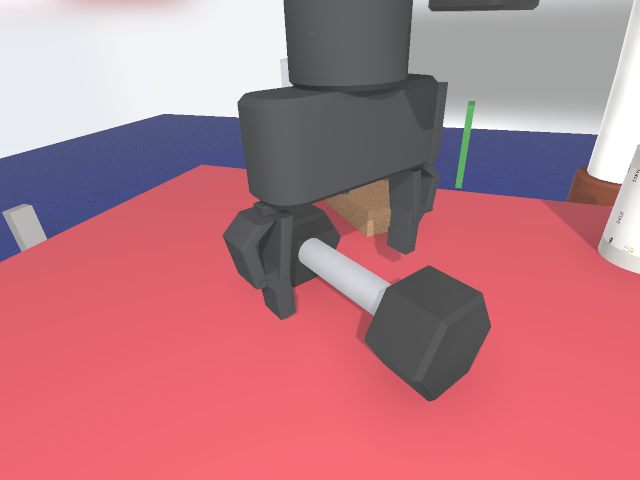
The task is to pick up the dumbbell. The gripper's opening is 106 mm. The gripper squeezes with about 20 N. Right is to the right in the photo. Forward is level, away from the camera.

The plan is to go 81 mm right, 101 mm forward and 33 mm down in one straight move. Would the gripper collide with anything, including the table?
Yes.
